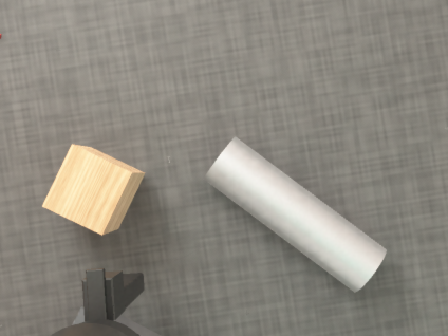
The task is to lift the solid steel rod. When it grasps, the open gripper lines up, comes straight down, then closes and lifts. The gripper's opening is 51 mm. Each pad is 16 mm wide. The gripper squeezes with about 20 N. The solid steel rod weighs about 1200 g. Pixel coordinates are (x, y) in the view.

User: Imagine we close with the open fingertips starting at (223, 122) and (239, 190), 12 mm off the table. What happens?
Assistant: A finger hits the solid steel rod on the way in.
